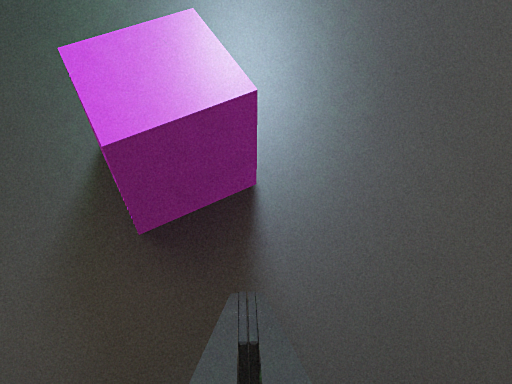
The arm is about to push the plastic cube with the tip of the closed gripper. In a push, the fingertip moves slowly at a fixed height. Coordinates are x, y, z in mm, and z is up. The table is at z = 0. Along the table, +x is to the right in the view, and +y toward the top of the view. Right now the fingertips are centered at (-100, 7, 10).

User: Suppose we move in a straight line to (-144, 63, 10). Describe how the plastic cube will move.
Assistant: It slides, and turns clockwise by about 40° (seen from above).

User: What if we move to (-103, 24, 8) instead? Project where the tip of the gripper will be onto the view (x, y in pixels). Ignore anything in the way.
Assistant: (237, 258)

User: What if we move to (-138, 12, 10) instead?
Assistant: (121, 290)

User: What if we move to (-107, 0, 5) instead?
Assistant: (223, 337)
